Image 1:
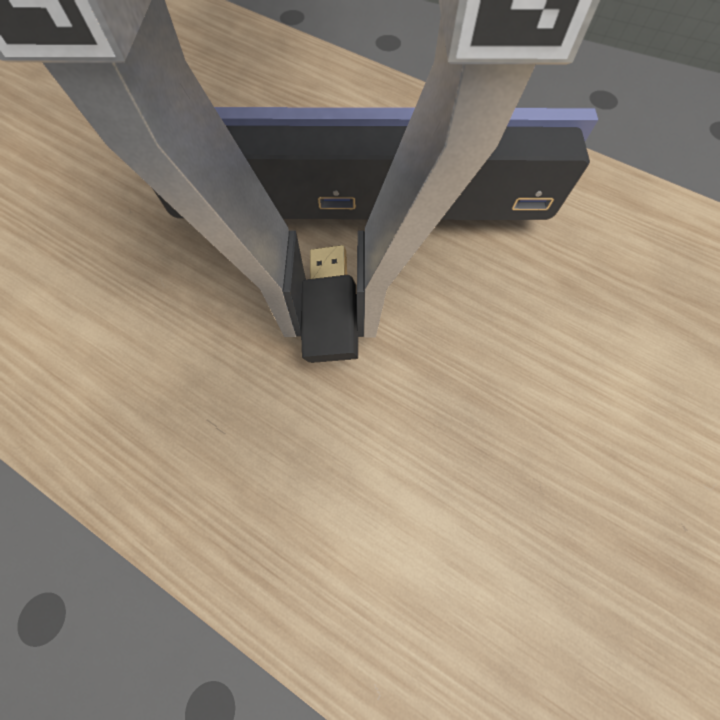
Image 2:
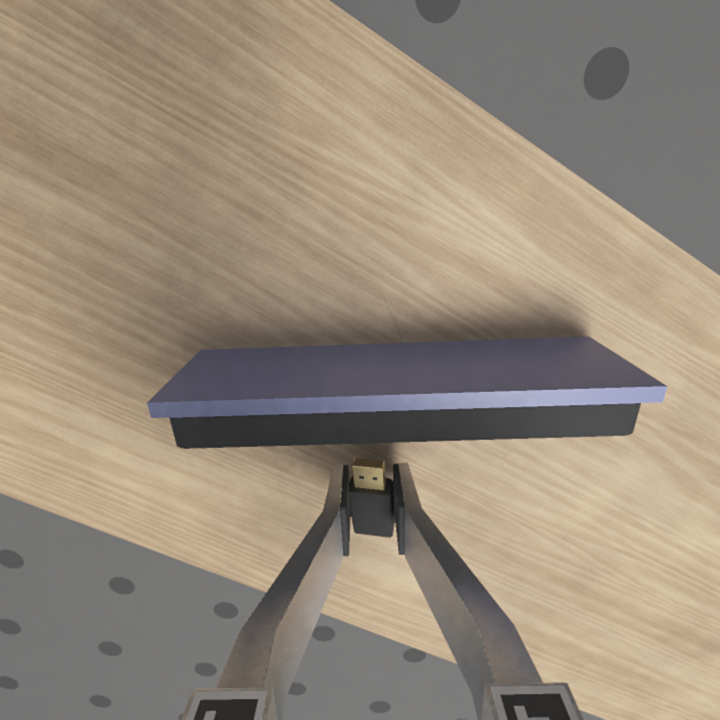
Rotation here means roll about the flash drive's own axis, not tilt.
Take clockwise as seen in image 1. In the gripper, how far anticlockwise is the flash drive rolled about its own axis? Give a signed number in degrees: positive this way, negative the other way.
11
